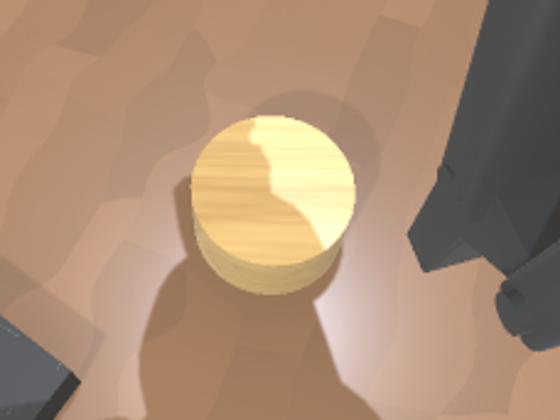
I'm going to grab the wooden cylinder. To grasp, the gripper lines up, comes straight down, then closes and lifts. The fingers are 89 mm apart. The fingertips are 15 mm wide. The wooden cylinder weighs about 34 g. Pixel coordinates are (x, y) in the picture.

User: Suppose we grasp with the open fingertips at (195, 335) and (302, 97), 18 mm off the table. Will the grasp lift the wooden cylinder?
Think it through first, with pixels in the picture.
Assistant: Way in: clear.
The fingers overlap it by 10 mm from their tips.
Width at the pads: 50 mm
Once gripped, the pads press on it head-on.
Weight: about 34 g
Center of mass: (270, 205), 4 mm horizontally from the middle of where it's gripped
The pads can hold that.
Answer: Yes
